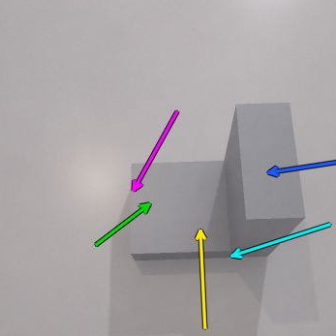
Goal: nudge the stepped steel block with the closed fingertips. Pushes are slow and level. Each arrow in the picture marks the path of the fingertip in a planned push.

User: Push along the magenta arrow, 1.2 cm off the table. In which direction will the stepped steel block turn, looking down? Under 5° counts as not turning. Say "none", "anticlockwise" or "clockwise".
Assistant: anticlockwise
